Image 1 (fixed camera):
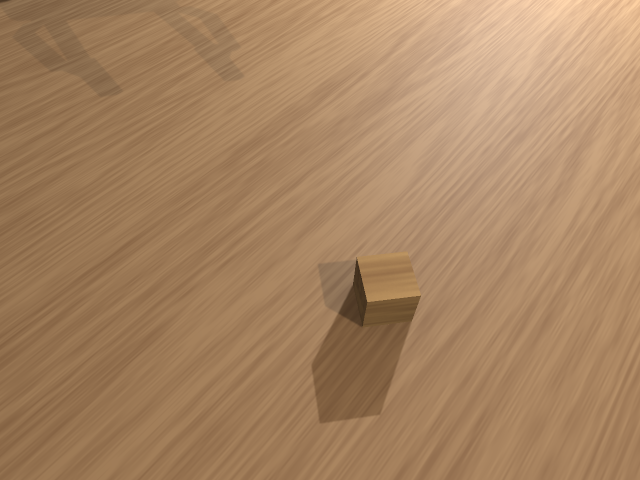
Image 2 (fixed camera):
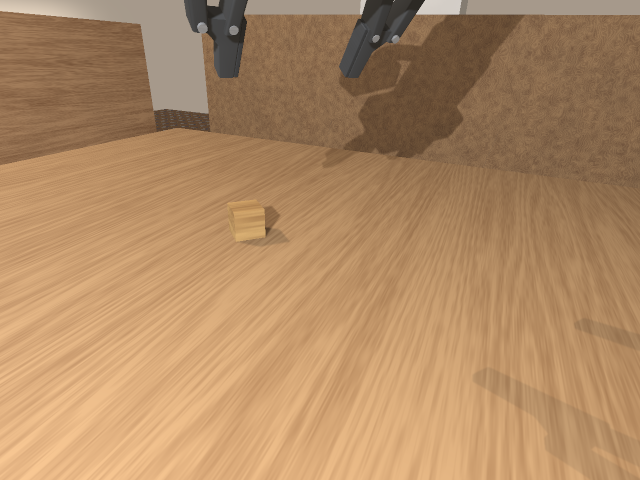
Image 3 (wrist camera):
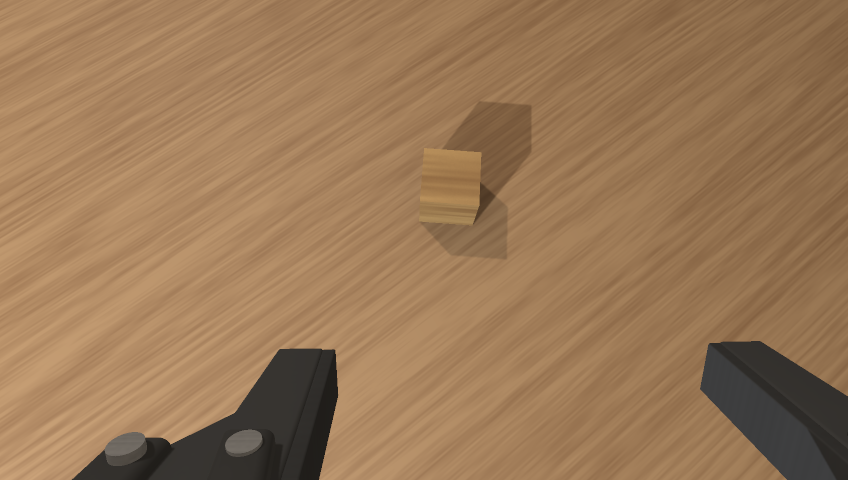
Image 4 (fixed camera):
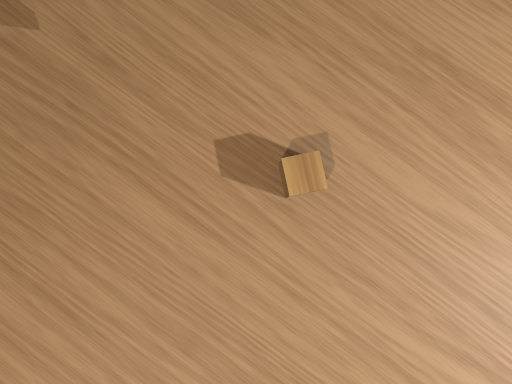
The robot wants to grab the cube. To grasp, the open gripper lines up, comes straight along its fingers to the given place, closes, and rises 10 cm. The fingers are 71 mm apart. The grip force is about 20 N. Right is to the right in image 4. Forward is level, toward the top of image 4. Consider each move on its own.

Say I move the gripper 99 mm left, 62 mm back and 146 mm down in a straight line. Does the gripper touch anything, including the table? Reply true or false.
true

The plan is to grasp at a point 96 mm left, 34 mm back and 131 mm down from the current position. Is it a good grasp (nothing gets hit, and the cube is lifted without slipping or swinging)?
Yes

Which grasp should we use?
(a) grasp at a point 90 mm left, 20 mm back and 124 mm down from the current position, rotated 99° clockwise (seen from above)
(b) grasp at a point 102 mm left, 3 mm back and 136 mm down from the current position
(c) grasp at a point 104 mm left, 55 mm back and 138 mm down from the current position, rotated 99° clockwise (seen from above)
(a)
